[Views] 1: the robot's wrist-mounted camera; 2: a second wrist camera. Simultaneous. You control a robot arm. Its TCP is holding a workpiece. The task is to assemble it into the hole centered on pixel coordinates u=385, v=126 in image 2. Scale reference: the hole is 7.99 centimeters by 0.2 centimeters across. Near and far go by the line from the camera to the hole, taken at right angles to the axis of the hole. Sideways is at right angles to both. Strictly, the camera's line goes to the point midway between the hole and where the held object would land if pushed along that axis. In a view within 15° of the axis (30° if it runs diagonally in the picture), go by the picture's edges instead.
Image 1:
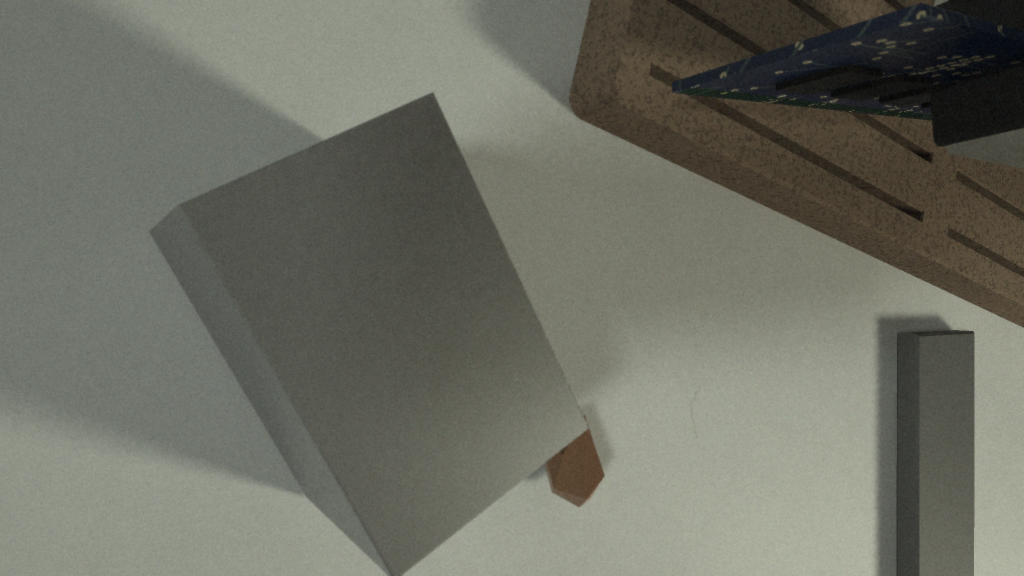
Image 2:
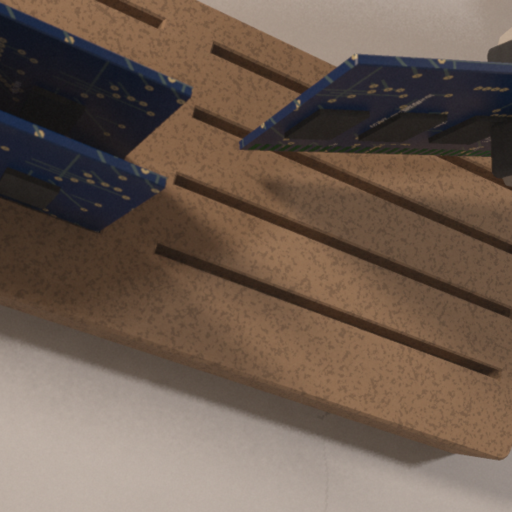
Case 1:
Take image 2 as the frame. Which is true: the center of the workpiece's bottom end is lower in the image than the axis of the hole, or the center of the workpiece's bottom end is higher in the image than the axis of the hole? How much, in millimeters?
8.1 mm lower
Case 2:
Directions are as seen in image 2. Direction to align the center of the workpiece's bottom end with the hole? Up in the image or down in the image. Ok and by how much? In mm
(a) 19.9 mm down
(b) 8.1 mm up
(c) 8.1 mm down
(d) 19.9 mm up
b
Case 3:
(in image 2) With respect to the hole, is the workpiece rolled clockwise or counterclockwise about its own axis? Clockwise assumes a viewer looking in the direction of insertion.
Counterclockwise
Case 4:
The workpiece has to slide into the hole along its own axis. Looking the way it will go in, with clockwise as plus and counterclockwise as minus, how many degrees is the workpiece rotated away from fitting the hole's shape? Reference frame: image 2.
-19°
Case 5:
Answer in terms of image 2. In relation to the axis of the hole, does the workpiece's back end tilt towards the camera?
Yes
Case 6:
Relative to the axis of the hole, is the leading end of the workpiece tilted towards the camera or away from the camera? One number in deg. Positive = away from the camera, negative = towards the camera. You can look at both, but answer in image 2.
4
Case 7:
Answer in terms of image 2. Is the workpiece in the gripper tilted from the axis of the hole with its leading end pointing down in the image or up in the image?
Down
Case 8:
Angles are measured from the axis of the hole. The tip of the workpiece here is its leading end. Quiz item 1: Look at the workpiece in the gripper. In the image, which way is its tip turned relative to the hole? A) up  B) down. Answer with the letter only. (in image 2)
B
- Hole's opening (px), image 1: [806, 152]
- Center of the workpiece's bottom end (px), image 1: [825, 105]
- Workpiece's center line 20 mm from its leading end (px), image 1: [942, 78]
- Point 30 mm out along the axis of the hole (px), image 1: [970, 121]
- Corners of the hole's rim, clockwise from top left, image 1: [659, 65], [919, 209], [918, 218], [657, 77]
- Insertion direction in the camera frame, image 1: [-0.51, 0.00, 0.86]
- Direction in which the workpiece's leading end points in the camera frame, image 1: [-0.56, 0.00, 0.83]
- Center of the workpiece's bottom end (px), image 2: [428, 151]
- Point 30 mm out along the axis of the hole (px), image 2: [511, 65]
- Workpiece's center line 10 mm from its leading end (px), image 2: [466, 134]
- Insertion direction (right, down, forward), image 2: [-0.28, 0.07, 0.96]
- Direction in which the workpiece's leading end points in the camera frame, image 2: [-0.21, 0.07, 0.97]
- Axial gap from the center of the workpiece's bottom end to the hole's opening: 7.3 mm
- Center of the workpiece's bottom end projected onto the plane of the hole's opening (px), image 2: [402, 162]
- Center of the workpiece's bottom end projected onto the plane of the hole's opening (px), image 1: [791, 113]
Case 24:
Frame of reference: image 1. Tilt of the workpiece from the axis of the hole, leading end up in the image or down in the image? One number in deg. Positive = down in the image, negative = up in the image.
-1
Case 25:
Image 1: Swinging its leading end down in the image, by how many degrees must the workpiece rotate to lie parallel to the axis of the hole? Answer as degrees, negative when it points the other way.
1
